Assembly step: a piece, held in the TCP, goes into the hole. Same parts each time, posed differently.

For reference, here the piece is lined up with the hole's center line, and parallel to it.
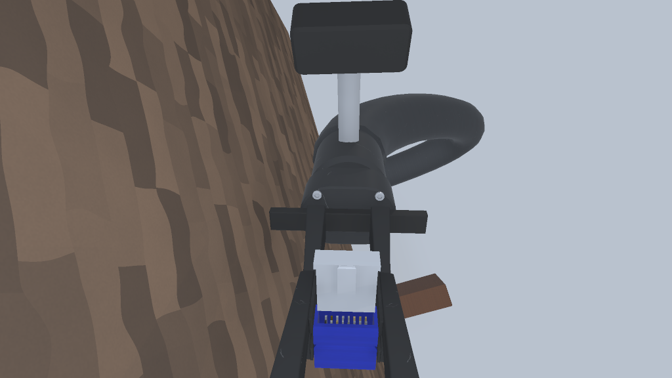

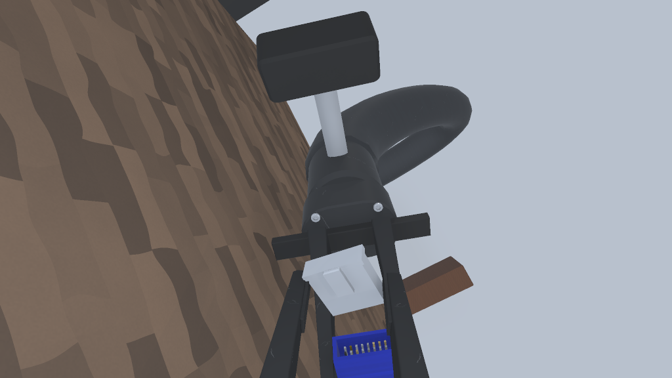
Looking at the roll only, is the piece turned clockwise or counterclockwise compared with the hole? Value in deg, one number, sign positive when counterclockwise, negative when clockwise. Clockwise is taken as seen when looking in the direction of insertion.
-9
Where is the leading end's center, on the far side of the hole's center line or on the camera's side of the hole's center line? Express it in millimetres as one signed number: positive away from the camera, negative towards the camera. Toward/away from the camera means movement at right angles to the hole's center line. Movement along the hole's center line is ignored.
+6.4
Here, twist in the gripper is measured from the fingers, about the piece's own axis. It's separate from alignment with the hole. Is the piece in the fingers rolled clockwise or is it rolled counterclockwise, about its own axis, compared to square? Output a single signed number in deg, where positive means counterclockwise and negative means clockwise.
-3

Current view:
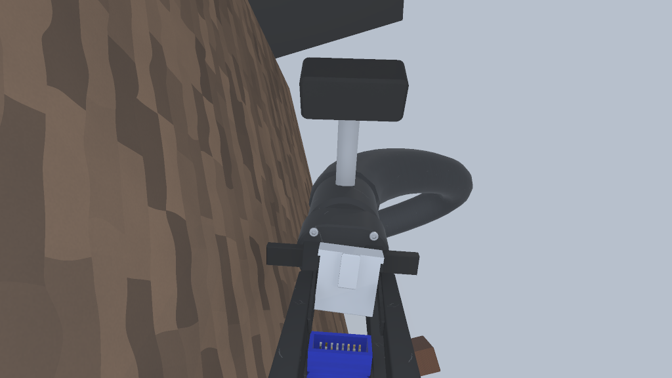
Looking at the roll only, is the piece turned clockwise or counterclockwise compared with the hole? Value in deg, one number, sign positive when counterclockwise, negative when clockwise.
-1
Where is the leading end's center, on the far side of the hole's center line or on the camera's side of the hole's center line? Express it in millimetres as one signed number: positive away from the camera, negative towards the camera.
-3.0
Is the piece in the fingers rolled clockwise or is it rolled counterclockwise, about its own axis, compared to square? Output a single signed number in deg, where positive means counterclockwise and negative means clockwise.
0

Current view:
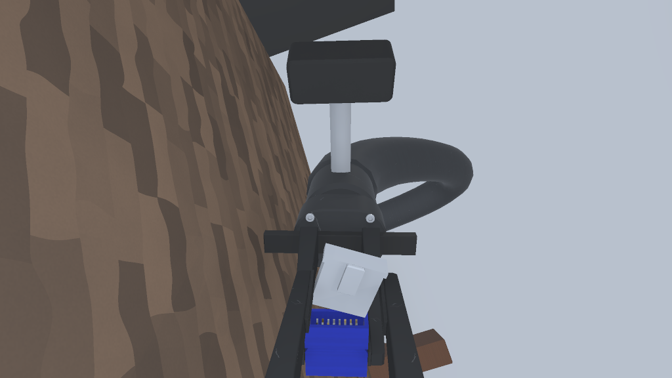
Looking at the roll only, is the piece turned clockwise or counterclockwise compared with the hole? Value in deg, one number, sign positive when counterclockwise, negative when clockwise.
-1
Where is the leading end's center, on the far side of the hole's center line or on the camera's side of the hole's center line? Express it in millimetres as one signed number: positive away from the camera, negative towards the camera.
-2.9
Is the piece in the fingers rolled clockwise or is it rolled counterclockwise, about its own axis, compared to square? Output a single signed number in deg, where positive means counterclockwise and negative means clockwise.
-1
